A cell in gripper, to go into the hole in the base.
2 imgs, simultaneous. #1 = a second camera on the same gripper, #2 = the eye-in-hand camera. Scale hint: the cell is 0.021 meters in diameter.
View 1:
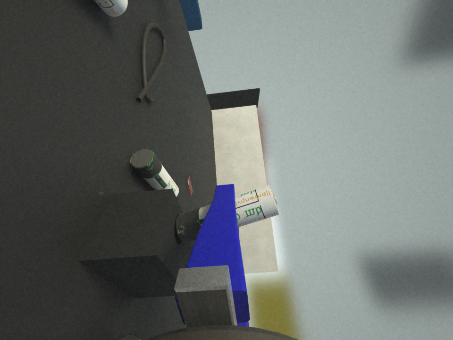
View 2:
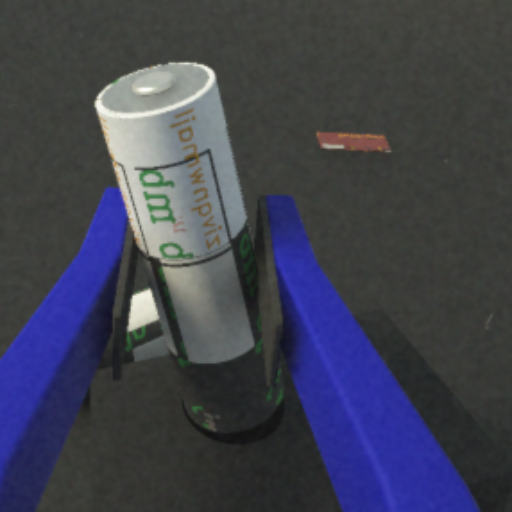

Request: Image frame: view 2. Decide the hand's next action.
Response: Tilt the cell's back end 15 degrees right, pivoting on its tip. Then guide it straight in.
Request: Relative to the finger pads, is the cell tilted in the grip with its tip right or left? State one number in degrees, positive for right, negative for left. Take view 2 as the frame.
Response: 15
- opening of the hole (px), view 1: [179, 229]
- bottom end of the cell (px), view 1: [182, 228]
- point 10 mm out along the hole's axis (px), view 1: [192, 227]
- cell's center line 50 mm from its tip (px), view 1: [246, 208]
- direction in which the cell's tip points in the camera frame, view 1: [-0.93, 0.33, 0.15]
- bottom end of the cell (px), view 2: [234, 391]
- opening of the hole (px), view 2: [233, 401]
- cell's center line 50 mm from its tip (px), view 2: [180, 186]
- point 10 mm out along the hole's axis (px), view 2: [236, 364]
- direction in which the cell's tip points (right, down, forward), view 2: [0.21, 0.90, 0.38]
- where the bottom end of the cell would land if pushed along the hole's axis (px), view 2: [233, 401]
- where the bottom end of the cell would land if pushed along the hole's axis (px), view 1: [179, 229]
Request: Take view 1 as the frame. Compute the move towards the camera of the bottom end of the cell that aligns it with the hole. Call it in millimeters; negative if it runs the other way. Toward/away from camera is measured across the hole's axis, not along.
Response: 0.0
